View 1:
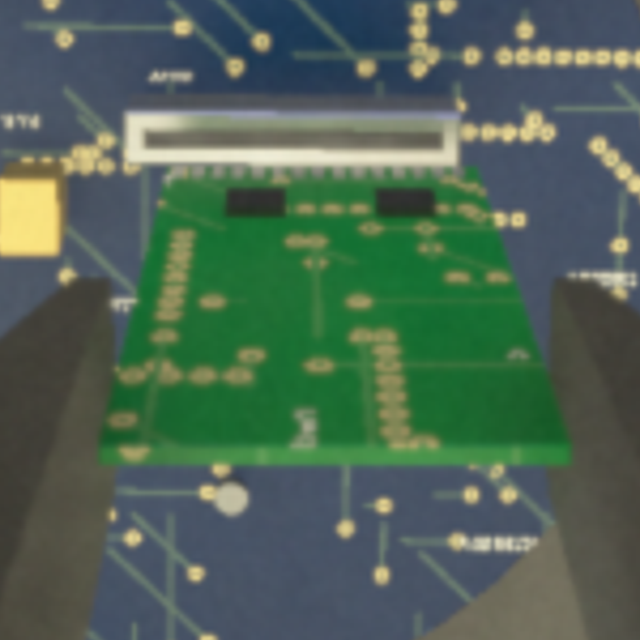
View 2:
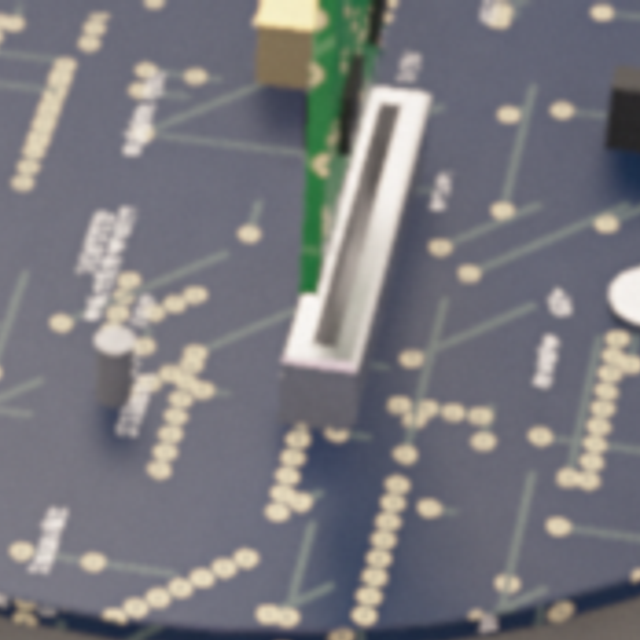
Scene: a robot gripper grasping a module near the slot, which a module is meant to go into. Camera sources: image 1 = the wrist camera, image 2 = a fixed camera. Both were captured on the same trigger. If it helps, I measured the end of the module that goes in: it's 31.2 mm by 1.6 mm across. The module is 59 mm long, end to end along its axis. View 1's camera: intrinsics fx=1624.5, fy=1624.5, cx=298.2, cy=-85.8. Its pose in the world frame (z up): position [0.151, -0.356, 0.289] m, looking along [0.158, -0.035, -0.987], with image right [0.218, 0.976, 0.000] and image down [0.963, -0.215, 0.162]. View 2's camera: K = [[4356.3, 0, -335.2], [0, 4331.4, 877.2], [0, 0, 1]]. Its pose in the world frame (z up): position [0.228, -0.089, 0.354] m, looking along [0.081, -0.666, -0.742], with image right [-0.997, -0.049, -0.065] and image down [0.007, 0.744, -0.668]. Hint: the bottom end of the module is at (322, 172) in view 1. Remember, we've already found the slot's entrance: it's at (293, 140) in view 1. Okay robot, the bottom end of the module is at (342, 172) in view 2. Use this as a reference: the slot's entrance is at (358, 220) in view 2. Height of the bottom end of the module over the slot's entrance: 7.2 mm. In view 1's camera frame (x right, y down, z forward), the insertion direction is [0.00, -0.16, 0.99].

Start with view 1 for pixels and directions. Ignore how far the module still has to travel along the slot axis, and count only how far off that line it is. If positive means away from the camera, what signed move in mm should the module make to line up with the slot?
-1 mm
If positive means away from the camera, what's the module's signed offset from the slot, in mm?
+1 mm
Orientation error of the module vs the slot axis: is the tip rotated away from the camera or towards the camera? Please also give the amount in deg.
0°
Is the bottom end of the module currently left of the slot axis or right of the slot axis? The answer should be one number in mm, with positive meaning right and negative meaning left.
3
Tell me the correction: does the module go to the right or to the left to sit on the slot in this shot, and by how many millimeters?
To the left, 3 millimeters
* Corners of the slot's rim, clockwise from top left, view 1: (142, 129), (443, 132), (443, 151), (142, 148)
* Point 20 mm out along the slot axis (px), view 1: (292, 204)
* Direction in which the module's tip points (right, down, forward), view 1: [0.00, -0.16, 0.99]
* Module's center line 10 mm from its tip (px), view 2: (348, 72)
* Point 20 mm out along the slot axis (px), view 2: (371, 21)
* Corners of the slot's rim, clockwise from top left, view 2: (378, 100), (404, 103), (336, 348), (309, 345)
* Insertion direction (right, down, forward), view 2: [0.06, 0.67, 0.74]
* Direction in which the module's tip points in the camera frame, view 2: [0.06, 0.67, 0.74]
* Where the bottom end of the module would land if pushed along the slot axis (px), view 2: (337, 242)
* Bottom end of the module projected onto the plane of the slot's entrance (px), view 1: (321, 151)
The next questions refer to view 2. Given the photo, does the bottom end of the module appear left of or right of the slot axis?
Left
